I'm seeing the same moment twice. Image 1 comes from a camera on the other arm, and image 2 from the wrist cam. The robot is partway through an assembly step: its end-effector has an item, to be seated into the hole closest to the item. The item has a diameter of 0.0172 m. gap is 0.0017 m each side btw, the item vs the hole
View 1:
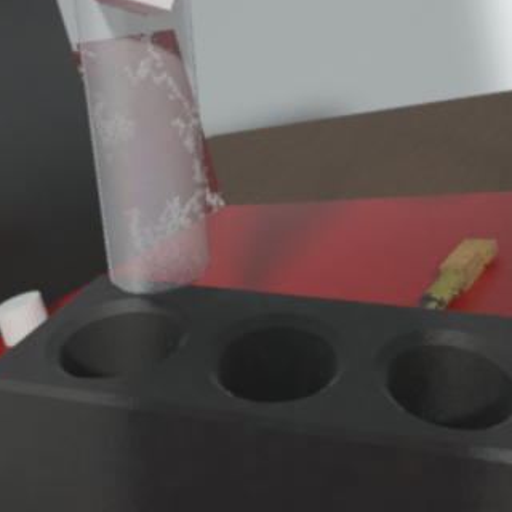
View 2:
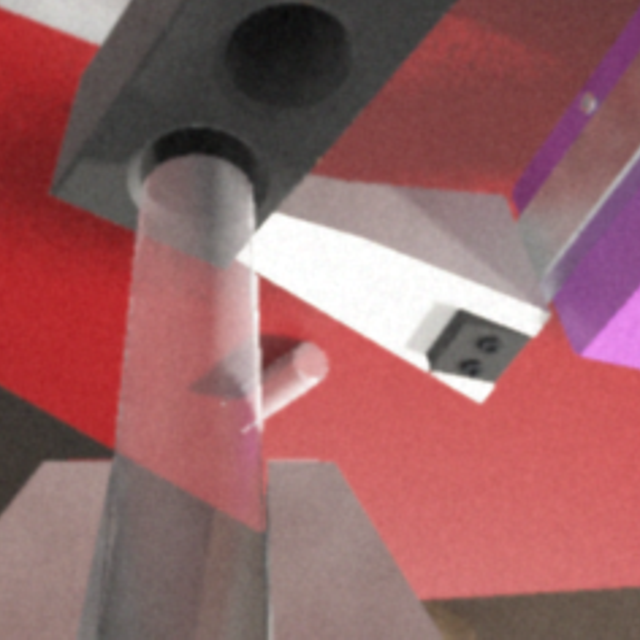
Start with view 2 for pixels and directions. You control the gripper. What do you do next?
Tilt the item's tail end 2° toward the viewer, pivoting on its leading end. Move the item 7.6 mm away from the viewer. Then push it straight in.
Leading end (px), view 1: [162, 271]
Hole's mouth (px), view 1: [121, 333]
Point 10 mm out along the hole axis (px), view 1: [117, 281]
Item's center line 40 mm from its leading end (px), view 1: [138, 44]
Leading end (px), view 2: [197, 192]
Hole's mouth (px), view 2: [198, 180]
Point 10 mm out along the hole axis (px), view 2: [195, 223]
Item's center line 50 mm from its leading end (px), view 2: [186, 523]
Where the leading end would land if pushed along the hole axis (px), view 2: [200, 146]
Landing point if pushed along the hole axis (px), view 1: [165, 326]
